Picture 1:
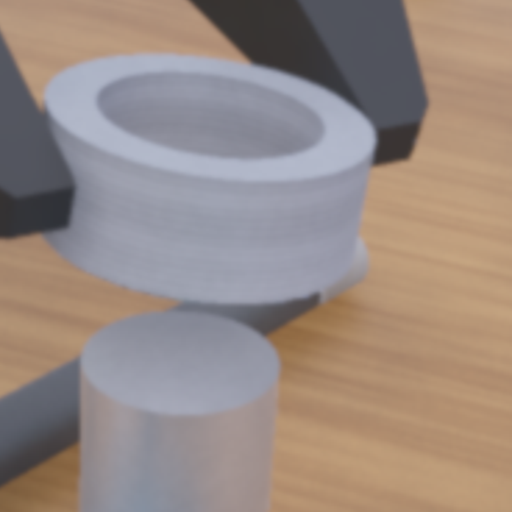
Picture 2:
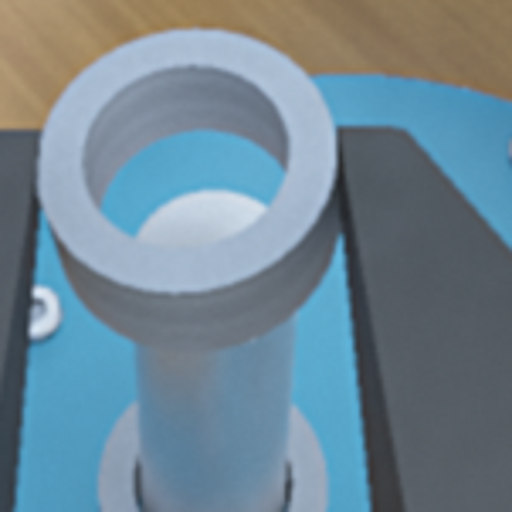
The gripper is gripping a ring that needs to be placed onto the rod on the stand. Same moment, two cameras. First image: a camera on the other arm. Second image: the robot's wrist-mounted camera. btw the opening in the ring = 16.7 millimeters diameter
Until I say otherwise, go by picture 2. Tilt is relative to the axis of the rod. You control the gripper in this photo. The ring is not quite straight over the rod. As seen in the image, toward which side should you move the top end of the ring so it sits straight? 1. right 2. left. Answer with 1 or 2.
1
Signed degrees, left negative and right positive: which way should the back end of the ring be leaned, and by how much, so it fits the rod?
+6°
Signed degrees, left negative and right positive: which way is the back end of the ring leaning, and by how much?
-6°
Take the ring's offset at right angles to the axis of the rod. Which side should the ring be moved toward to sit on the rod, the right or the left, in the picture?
right
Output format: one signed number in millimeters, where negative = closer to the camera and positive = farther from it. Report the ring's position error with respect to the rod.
-1
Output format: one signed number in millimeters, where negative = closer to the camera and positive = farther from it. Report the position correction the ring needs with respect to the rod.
1
